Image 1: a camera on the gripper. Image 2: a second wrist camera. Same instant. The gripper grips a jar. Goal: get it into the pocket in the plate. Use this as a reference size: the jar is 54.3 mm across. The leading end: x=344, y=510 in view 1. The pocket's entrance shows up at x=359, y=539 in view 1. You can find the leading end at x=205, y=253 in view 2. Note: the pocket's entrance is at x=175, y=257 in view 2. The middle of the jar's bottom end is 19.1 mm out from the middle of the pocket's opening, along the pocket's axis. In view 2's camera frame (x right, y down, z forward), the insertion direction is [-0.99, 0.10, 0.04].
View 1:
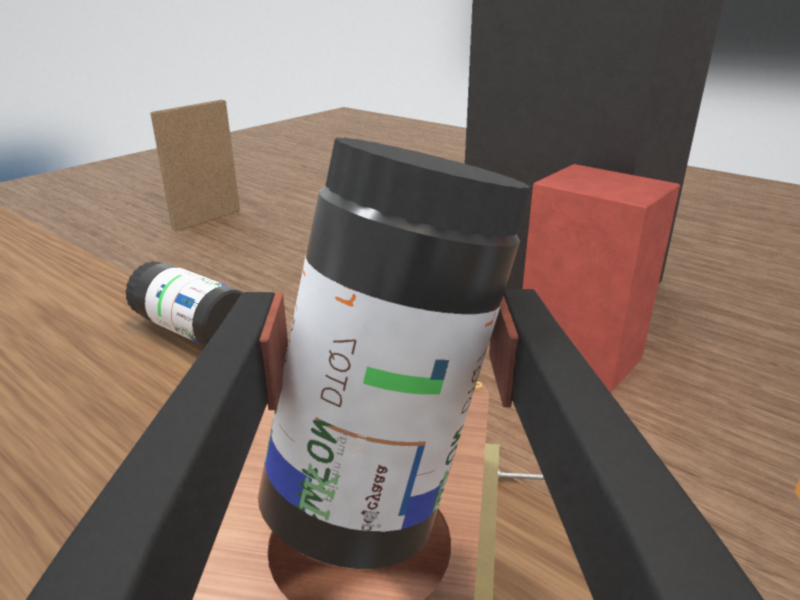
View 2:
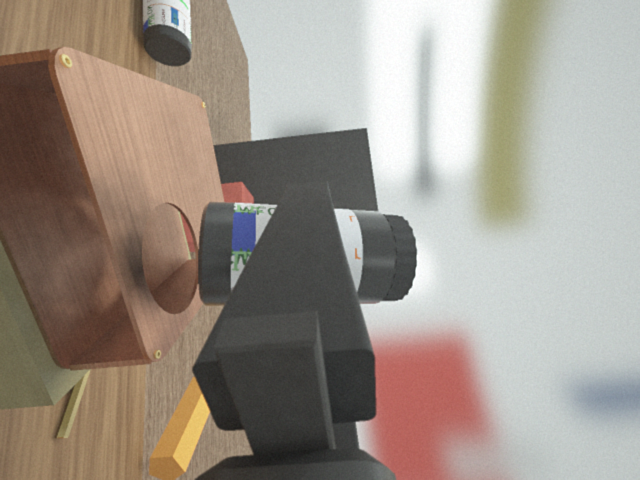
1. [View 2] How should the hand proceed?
Swing the jar's back end 7° toward the top of the picture and 16° to the near side, pivoting on its leading end. Shift the jar 6 mm to the far side. Then guide it straight in.
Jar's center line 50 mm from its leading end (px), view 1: x=381, y=365
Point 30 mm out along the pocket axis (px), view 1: x=356, y=471
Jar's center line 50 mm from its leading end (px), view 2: x=299, y=255
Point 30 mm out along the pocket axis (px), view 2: x=229, y=252
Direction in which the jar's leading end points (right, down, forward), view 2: [-0.97, -0.03, -0.23]
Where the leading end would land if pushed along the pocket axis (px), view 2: x=169, y=256
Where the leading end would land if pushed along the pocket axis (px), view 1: x=347, y=552
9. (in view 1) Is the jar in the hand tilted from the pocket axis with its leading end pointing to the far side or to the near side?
Near side
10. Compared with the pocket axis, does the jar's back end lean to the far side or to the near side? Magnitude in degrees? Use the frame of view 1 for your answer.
Far side, 9°
